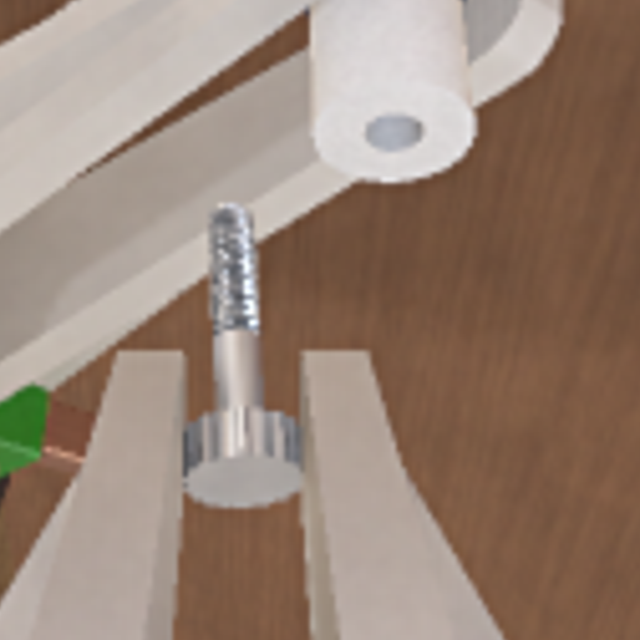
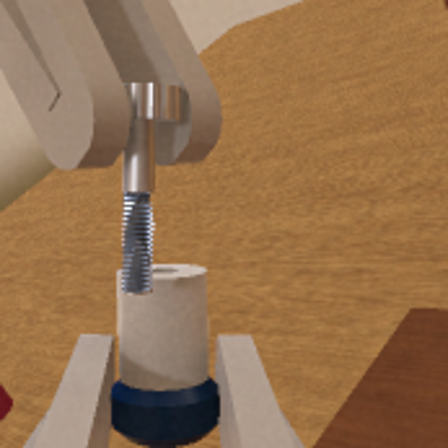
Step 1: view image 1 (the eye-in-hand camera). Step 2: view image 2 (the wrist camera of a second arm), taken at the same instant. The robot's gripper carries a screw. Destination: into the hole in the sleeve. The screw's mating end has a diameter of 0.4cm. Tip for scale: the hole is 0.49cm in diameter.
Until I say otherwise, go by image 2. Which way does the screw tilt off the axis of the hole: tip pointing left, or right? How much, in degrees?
3° left
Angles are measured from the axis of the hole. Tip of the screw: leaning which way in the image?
Left
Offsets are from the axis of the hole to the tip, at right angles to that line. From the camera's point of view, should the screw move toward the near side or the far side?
Toward the far side.
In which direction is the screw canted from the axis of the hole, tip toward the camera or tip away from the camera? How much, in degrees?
1° toward
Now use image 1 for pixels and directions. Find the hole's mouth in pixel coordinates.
[394, 133]
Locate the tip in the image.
[230, 217]
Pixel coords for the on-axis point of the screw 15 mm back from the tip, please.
[238, 370]
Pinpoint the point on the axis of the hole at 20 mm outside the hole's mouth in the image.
[409, 346]
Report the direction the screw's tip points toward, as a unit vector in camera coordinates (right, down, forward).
[-0.06, -0.81, 0.59]
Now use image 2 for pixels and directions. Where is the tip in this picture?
[136, 292]
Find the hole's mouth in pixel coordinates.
[161, 270]
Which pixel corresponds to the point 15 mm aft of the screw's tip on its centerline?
[139, 168]
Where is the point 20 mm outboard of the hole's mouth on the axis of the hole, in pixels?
[157, 130]
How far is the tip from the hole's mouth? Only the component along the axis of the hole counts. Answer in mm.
0 mm
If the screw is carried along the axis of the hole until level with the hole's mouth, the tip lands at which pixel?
[136, 294]
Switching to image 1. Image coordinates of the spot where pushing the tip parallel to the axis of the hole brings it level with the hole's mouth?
[230, 214]
